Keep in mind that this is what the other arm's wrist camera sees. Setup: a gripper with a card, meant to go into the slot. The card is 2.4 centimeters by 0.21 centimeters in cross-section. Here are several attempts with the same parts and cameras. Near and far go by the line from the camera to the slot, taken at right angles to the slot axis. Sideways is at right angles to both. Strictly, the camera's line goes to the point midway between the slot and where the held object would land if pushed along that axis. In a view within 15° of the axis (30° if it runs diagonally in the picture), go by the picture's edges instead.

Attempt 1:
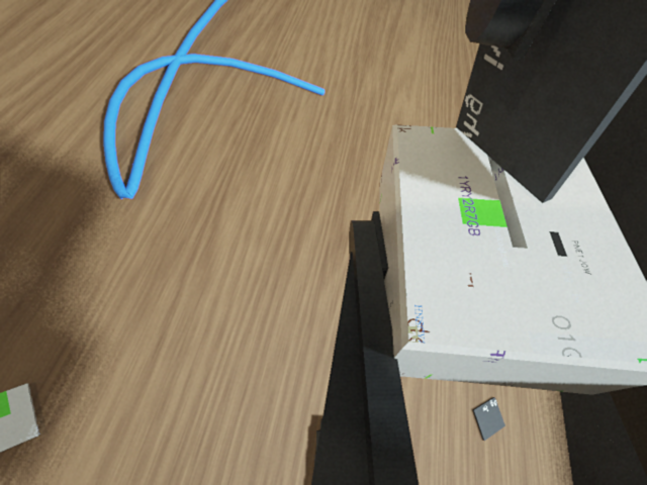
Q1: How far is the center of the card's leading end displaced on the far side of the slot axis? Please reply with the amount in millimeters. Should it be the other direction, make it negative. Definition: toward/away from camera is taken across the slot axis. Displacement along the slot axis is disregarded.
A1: 6
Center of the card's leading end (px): [498, 160]
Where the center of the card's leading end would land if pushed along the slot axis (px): [495, 165]

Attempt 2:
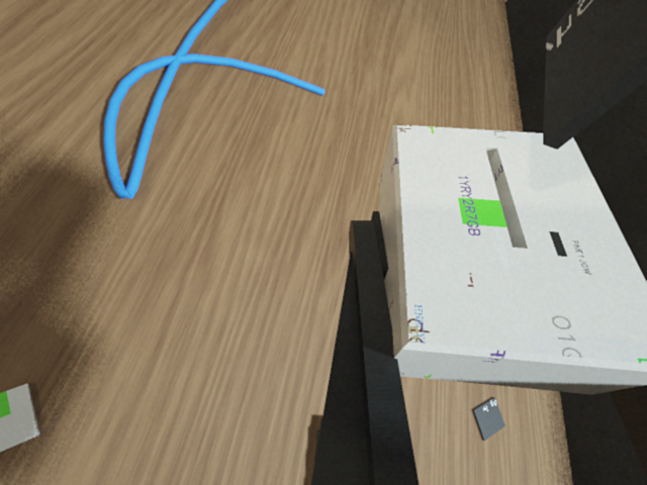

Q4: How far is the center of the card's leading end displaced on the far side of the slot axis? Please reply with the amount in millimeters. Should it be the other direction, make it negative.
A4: 4
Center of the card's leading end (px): [550, 88]
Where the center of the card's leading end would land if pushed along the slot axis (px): [496, 171]

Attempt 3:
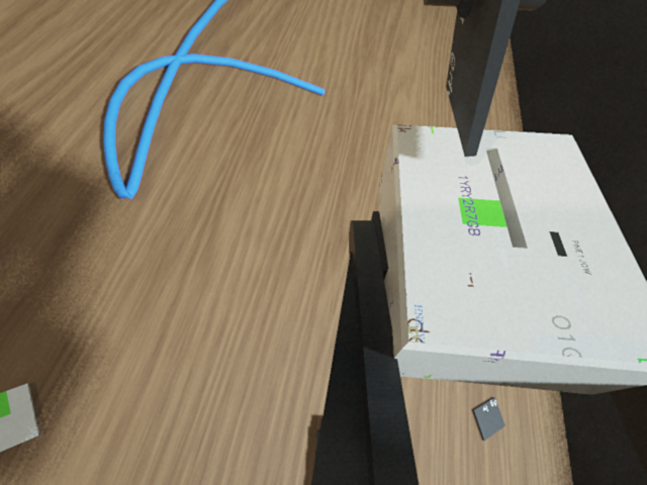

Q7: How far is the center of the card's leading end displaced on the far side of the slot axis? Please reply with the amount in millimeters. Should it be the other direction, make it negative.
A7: 12
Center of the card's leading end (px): [459, 118]
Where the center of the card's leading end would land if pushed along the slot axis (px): [454, 130]

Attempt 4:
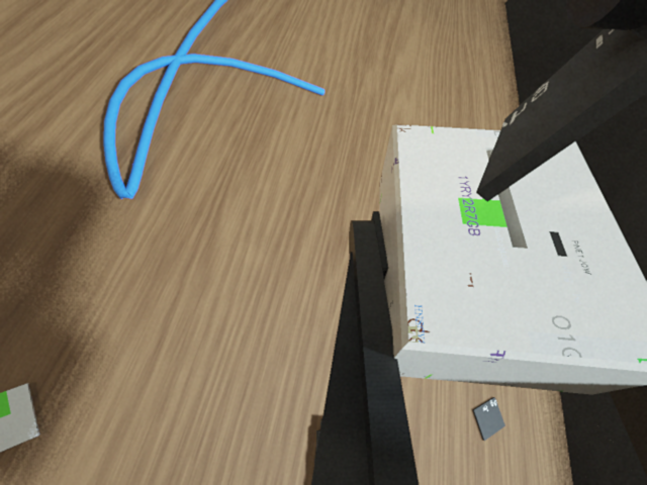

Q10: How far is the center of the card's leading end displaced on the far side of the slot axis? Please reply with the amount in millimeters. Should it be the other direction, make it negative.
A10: -5
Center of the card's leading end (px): [496, 155]
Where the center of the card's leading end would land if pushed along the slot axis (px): [471, 196]

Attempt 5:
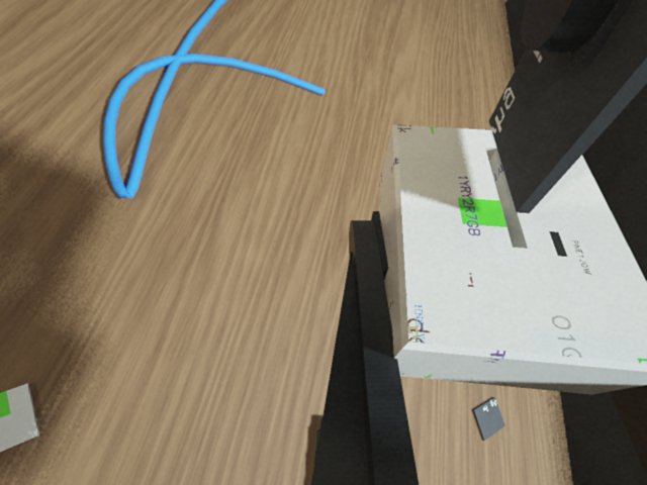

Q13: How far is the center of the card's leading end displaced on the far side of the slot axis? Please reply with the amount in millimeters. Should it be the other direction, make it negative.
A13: 4
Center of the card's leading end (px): [506, 163]
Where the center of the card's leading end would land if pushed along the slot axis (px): [499, 173]

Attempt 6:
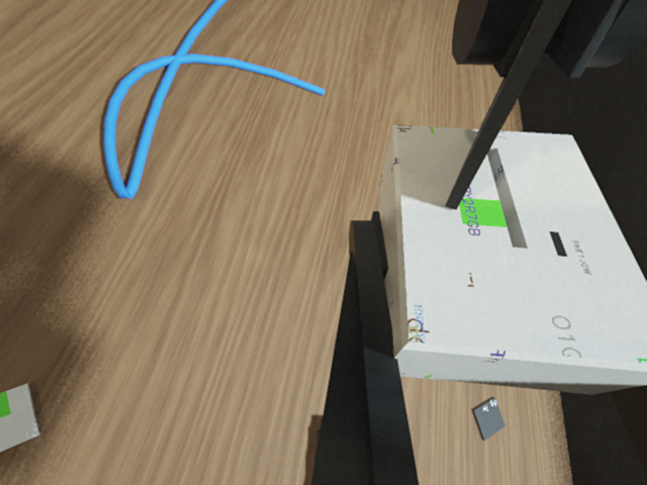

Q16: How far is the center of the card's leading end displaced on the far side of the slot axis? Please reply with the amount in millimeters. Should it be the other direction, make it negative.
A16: 2
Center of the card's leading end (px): [468, 166]
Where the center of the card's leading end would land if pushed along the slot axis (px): [467, 167]
